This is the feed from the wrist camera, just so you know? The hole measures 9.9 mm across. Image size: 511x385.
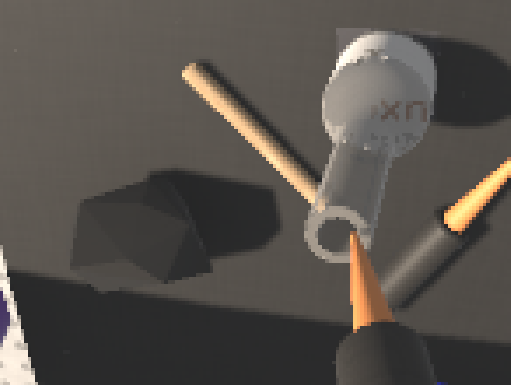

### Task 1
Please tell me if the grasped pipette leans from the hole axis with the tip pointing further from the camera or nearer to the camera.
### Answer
further
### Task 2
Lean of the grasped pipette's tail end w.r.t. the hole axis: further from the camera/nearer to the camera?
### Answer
nearer
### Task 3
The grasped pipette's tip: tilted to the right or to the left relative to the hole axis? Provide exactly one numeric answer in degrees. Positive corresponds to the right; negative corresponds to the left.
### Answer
-11
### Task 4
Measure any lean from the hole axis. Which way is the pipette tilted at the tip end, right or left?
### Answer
Left
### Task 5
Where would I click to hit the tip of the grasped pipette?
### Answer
[354, 235]
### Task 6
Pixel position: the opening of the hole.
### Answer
[338, 236]
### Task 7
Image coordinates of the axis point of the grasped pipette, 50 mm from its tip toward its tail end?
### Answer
[381, 360]
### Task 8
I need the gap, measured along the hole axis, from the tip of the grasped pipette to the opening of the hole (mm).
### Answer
2.1 mm
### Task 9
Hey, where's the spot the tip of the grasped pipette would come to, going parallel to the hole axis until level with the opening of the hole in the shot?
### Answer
[356, 230]
